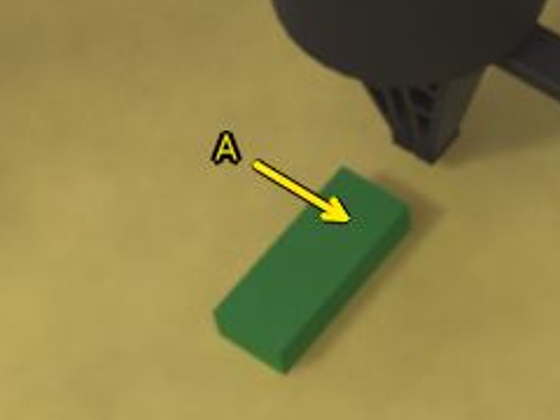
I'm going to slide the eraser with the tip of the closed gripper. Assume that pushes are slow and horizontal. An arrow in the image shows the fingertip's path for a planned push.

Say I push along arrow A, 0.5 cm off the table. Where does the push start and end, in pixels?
From (256, 165) to (344, 218)

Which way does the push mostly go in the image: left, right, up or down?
right

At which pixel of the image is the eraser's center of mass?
(314, 269)

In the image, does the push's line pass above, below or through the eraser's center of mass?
Above it

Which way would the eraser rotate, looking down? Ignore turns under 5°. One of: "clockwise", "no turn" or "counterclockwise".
clockwise
